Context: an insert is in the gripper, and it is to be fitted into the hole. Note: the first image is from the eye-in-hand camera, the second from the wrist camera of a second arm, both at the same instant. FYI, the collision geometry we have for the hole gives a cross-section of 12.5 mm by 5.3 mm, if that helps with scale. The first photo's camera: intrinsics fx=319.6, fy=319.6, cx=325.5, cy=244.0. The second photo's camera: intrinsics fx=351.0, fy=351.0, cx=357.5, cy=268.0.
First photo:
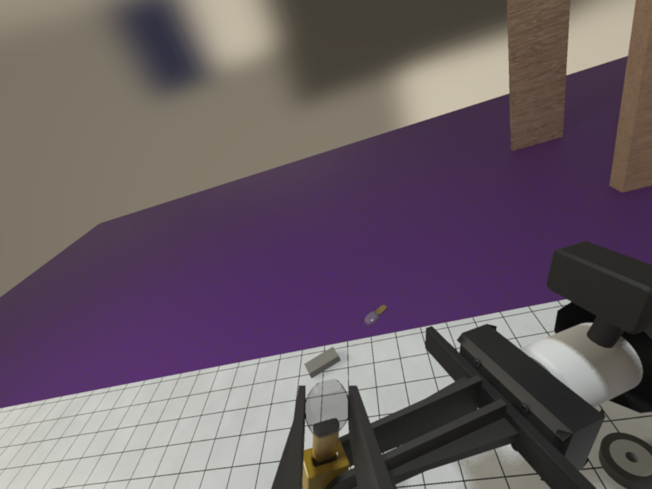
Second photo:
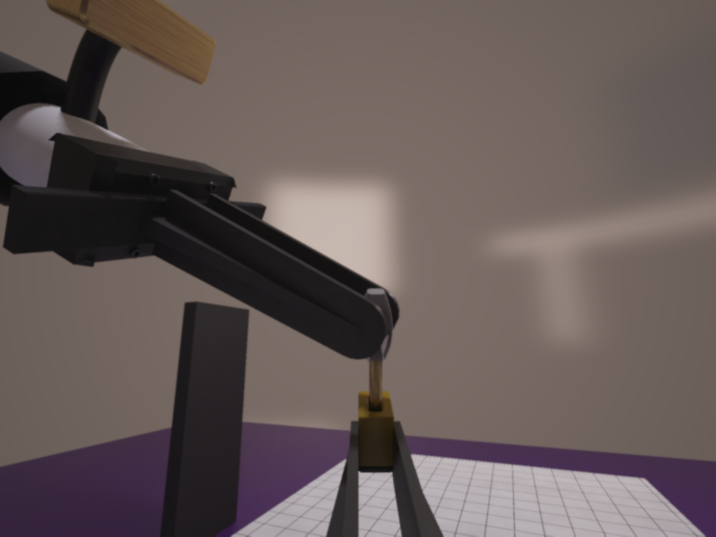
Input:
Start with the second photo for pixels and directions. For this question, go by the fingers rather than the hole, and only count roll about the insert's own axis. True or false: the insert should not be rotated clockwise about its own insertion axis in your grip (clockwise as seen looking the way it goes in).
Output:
False
